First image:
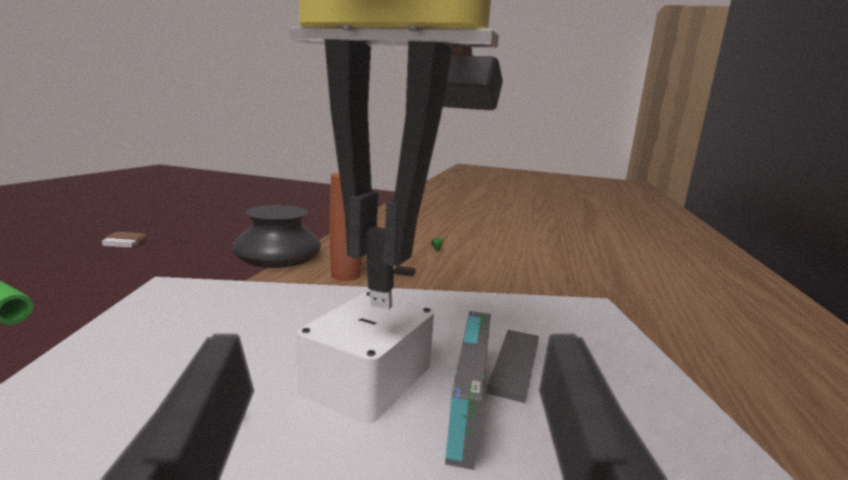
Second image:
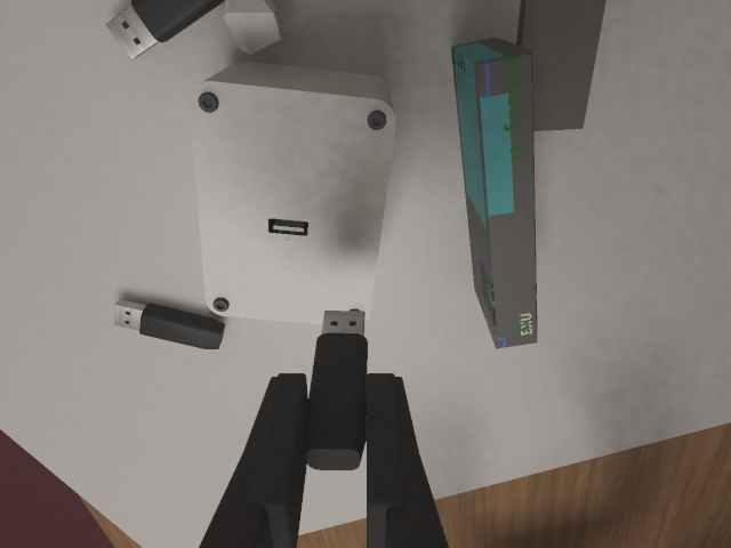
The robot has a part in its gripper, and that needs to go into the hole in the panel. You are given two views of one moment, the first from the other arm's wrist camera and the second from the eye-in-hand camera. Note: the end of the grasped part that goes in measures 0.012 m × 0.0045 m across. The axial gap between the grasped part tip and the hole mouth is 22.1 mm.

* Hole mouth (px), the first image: [367, 321]
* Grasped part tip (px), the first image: [381, 306]
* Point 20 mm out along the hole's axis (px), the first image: [368, 292]
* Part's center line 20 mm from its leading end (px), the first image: [380, 275]
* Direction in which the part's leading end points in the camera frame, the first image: [-0.01, 0.93, 0.37]
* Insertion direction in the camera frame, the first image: [-0.07, 0.96, 0.28]
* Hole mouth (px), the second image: [288, 227]
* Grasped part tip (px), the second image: [344, 315]
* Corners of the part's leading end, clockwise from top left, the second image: [324, 310], [364, 310], [364, 321], [324, 321]
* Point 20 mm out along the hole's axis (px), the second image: [278, 257]
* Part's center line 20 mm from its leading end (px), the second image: [340, 367]
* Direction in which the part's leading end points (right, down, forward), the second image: [0.02, -0.60, 0.80]
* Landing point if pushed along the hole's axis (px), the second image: [347, 277]
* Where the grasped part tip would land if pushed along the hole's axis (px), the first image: [379, 341]
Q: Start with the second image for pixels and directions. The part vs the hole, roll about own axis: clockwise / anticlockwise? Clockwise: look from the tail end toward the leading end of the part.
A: Anticlockwise
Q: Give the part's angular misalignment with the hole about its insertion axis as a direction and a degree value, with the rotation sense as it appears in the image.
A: anticlockwise 6 deg
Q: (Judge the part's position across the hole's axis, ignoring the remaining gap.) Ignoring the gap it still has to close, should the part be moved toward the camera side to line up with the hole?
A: Yes
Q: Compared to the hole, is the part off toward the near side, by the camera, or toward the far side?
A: Toward the far side, 14.5 mm.
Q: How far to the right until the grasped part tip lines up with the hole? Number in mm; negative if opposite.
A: -21.6
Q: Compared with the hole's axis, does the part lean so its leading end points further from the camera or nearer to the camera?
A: Nearer
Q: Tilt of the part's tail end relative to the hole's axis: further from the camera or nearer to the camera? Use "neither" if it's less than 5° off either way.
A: Further
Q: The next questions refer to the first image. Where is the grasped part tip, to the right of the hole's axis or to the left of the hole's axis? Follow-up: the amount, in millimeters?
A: Right, 8.1 mm
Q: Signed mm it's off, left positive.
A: -8.1 mm
